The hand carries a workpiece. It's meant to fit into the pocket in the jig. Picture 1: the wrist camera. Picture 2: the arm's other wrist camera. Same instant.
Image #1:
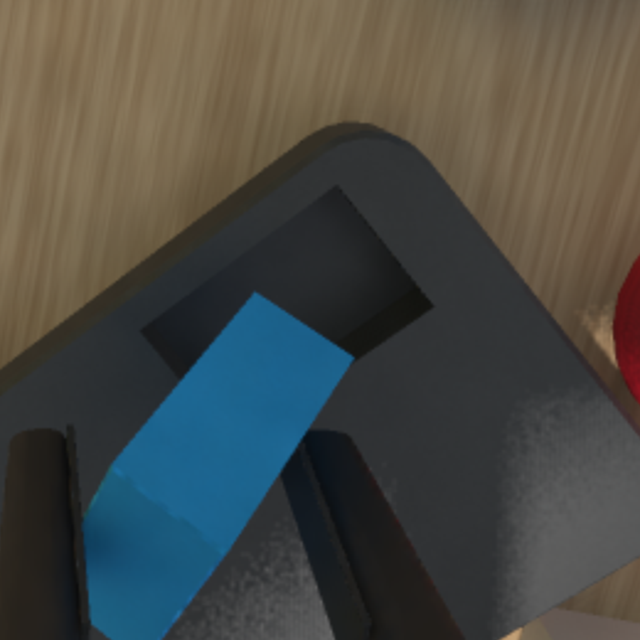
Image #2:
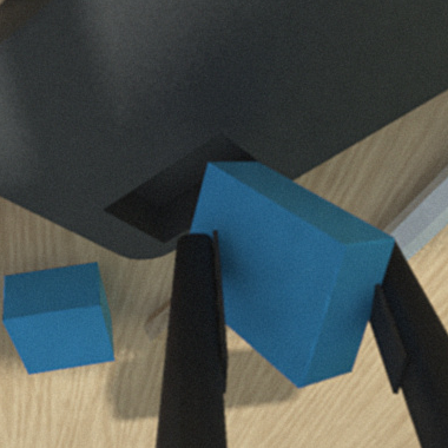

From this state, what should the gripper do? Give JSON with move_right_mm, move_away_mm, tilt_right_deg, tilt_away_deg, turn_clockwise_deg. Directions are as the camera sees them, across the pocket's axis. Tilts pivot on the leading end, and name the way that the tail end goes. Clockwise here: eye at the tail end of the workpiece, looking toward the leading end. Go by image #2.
{"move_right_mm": -4.5, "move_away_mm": 5.2, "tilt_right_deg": -31, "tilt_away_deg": 17, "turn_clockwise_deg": 25}
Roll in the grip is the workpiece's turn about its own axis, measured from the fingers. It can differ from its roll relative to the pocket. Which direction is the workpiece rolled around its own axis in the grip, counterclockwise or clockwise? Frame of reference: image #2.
clockwise
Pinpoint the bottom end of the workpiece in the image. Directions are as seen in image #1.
x=262, y=386
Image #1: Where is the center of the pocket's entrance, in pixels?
x=283, y=319
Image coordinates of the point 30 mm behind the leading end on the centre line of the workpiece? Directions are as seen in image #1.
x=151, y=538
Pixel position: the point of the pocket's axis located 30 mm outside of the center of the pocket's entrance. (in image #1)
x=313, y=393
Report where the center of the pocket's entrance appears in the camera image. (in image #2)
x=190, y=192
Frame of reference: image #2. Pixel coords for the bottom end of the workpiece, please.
x=217, y=220
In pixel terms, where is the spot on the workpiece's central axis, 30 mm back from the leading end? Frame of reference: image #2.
x=324, y=296
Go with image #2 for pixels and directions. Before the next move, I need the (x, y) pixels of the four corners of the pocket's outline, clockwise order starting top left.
x=102, y=210, x=220, y=132, x=277, y=175, x=164, y=243
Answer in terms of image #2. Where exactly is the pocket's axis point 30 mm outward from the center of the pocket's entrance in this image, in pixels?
x=214, y=315
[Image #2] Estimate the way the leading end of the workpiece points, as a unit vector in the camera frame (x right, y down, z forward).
[-0.58, -0.30, 0.76]
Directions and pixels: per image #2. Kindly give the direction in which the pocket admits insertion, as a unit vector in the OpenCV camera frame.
[-0.14, -0.70, 0.70]
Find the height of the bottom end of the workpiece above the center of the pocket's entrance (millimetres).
12.2 mm
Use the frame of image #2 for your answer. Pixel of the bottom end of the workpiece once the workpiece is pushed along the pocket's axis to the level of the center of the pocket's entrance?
x=207, y=174
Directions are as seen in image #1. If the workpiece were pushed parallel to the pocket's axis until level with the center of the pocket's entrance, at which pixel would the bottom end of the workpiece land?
x=254, y=357
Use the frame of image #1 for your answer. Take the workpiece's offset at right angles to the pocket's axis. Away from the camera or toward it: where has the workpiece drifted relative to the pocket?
Away from it
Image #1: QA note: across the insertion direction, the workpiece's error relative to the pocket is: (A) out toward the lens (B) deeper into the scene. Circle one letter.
B
